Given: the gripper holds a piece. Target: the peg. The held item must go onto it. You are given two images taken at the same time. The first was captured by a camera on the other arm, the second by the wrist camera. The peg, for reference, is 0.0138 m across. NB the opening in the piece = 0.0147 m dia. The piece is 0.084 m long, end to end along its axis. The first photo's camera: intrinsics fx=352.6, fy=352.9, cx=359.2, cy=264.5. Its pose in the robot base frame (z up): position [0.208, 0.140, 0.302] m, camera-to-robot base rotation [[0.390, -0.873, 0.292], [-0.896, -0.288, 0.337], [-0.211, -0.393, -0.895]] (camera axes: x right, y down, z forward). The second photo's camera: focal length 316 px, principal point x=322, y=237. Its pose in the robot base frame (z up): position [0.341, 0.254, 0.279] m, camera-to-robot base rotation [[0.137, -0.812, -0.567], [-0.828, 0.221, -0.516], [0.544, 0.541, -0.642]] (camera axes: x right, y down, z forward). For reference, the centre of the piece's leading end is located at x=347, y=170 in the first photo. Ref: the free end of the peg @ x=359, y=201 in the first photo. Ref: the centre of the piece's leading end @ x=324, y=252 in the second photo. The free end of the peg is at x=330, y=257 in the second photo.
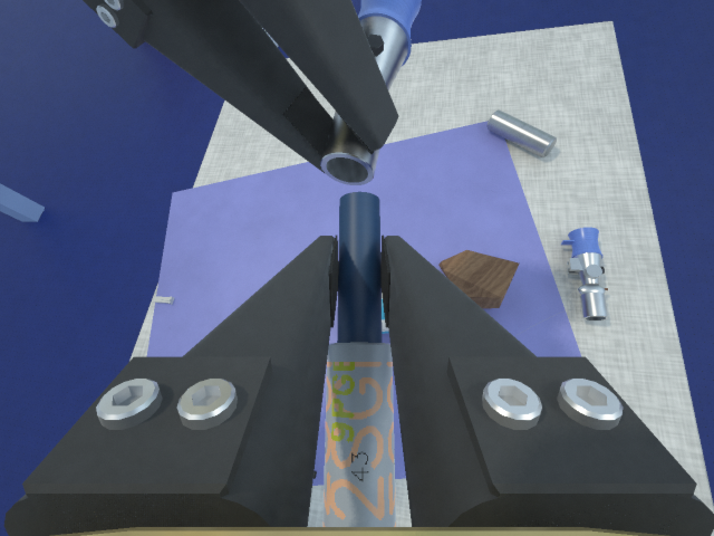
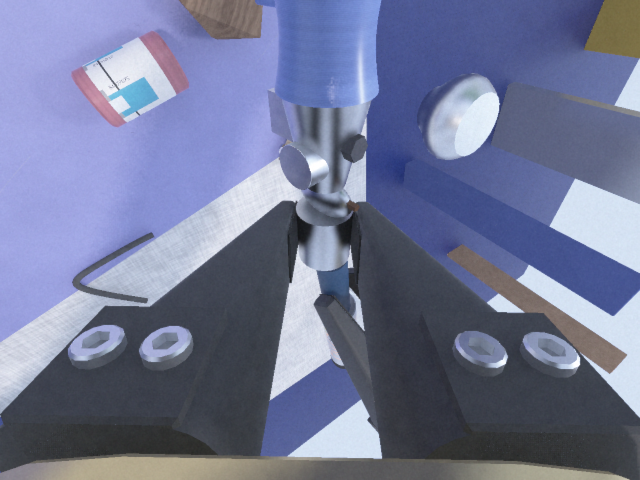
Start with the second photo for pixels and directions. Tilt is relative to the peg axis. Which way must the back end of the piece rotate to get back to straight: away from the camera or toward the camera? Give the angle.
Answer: Toward the camera, 10°
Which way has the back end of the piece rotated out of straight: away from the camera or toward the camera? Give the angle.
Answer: Away from the camera, 10°
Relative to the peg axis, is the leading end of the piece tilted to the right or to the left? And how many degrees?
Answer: left, 7°
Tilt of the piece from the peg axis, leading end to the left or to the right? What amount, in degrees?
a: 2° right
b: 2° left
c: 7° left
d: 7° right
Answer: c
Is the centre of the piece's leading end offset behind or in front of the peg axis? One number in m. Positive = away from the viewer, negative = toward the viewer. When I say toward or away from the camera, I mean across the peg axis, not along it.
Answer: -0.0041
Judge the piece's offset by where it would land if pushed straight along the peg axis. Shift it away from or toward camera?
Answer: Away
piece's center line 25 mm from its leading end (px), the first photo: x=361, y=112
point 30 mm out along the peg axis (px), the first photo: x=359, y=124
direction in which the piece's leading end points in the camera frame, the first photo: [-0.21, 0.93, -0.31]
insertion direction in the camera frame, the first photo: [0.00, 0.97, -0.26]
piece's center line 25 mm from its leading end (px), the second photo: x=324, y=197
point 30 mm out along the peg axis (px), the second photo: x=323, y=208
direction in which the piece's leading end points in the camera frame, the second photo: [-0.01, 0.73, 0.68]
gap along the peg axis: 0.0105 m
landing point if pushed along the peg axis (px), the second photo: x=326, y=266
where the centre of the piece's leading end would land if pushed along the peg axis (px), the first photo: x=346, y=198
